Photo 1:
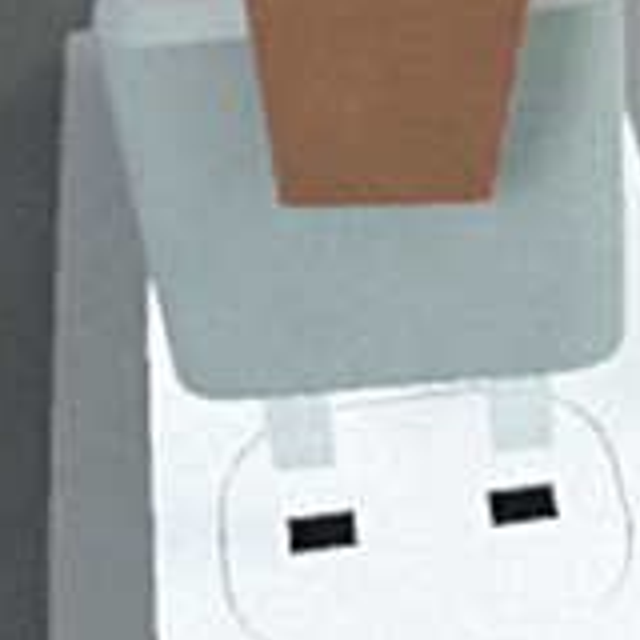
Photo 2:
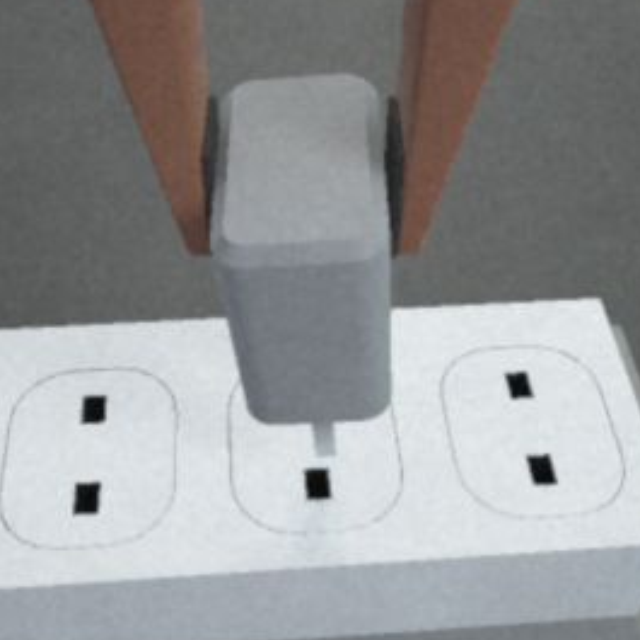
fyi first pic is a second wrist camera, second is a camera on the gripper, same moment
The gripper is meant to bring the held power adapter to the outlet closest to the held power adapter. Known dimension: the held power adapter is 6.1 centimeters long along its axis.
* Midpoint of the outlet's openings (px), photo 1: (422, 518)
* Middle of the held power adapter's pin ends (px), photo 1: (413, 450)
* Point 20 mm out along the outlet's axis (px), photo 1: (409, 398)
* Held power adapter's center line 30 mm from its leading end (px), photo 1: (386, 219)
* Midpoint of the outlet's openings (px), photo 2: (313, 439)
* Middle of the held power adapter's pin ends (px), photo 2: (325, 397)
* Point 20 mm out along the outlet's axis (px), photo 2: (314, 380)
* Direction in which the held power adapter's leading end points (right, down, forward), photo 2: [0.08, 0.61, 0.79]
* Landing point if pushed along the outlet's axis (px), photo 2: (323, 439)
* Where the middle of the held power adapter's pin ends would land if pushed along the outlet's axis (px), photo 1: (423, 534)
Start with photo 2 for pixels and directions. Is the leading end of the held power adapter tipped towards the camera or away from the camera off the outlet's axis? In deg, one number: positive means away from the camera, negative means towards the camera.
0.5
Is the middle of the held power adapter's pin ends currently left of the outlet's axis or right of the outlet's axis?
Right
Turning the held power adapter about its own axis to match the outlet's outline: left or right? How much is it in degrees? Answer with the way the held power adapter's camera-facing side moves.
Right, 4.0 degrees
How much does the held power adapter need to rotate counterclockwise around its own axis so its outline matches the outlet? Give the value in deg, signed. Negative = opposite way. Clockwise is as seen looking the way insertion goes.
4.0
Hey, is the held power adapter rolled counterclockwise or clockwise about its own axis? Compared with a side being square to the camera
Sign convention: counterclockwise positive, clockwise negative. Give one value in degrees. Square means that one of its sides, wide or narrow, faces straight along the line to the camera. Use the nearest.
-4.2
